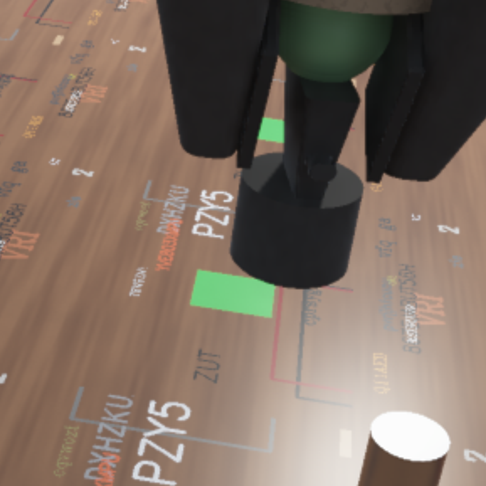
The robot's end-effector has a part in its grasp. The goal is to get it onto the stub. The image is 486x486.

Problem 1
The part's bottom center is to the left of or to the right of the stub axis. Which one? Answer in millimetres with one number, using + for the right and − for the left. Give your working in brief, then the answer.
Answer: Bottom at (288, 259), stub at (410, 435)
Gap along the axis ≈ 28.0 mm
Pushed straight on, it lands at (258, 425)
Its miss has a component of 150.2 px to the left
Scale that way ≈ 6.91 px/mm
Offset = 150.2 / 6.91 = 21.7 mm
Final answer: -21.7
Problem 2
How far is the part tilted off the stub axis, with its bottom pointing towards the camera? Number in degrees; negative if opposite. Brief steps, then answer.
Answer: If it were straight, the part would be seen about 61° from end-on
It's seen about 61° from end-on
Its upper end leans 61 - 61 = 0°
Final answer: 0
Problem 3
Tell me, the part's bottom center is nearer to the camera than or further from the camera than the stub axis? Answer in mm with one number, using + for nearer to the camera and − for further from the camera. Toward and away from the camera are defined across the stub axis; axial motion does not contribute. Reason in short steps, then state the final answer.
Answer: Bottom at (288, 259), stub at (410, 435)
Gap along the axis ≈ 28.0 mm
Pushed straight on, it lands at (258, 425)
Its miss has a component of 23.9 px nearer to the camera
Scale that way ≈ 4.0 px/mm
Offset = 23.9 / 4.0 = 6.0 mm
Final answer: 6.0
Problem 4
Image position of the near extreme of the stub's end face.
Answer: (407, 458)
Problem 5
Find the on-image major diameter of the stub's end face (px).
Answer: 80
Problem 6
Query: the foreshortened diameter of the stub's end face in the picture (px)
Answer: 45
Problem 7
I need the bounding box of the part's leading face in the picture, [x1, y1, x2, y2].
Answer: [229, 230, 347, 290]
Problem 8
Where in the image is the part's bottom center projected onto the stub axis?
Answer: (452, 271)
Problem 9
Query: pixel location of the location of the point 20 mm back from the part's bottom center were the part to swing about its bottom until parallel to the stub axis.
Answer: (312, 122)
